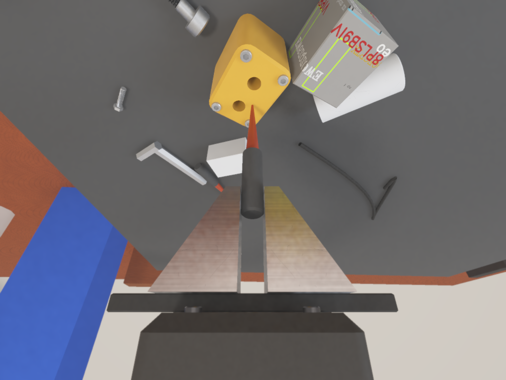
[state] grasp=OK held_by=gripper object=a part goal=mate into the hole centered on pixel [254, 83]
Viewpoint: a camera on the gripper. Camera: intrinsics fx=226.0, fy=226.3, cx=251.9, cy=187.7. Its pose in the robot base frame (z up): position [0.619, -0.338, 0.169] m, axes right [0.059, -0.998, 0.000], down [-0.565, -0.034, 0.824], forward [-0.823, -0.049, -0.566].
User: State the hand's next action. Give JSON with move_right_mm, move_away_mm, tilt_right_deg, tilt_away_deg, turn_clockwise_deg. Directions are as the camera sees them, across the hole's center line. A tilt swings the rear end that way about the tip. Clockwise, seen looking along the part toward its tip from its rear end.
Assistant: {"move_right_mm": 1.1, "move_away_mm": -13.8, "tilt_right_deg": 0, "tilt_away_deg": 0, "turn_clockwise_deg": 0}
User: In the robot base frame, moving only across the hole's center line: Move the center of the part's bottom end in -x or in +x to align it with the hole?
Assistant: +x
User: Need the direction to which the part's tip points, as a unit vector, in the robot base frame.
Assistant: [0.00, 0.00, -1.00]
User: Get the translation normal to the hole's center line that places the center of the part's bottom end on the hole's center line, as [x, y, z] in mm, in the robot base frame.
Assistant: [13.8, -0.2, 0.0]
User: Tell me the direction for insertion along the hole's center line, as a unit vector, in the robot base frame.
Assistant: [0.00, 0.00, -1.00]
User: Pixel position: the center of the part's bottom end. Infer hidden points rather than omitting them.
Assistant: (252, 105)
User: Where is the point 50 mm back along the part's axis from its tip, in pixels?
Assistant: (252, 166)
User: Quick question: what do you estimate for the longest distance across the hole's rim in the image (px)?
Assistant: 14 px
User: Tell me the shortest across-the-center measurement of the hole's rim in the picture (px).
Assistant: 13 px
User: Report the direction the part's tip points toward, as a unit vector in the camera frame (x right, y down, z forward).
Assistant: [0.00, -0.82, 0.57]
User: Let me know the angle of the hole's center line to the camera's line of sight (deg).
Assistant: 31 degrees
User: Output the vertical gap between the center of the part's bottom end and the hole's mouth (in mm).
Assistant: 1 mm
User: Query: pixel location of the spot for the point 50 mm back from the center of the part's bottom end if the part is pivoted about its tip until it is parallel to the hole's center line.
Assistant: (252, 166)
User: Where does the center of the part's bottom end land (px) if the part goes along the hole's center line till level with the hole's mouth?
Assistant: (252, 104)
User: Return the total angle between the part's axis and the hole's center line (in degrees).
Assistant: 0 degrees
